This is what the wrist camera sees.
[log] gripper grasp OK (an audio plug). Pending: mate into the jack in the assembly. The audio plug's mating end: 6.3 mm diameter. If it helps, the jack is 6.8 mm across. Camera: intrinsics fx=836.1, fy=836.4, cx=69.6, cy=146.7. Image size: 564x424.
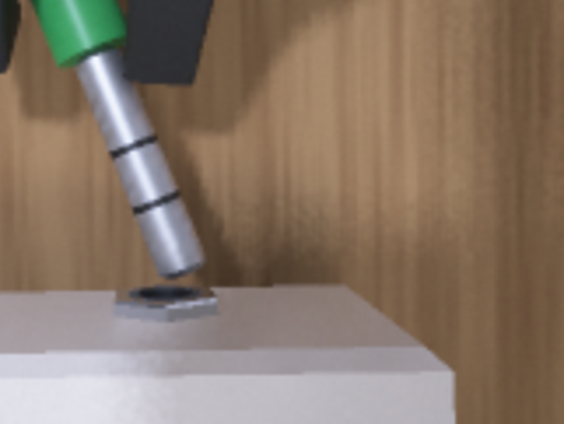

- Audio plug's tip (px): (185, 273)
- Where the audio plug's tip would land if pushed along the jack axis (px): (185, 291)
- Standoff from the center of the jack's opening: 0.2 cm
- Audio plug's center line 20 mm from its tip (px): (124, 125)

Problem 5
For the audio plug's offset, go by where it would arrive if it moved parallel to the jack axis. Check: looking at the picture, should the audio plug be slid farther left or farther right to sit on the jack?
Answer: Farther left
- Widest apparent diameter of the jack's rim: 55 px
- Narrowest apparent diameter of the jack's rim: 11 px
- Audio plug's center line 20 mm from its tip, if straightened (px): (179, 112)

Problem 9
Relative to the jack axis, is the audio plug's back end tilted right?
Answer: No

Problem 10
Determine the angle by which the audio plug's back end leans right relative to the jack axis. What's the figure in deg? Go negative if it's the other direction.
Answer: -20
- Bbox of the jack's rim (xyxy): [137, 288, 192, 299]
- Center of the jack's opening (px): (164, 293)
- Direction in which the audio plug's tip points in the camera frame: [0.37, 0.93, -0.06]
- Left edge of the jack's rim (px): (136, 294)
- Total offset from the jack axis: 0.3 cm
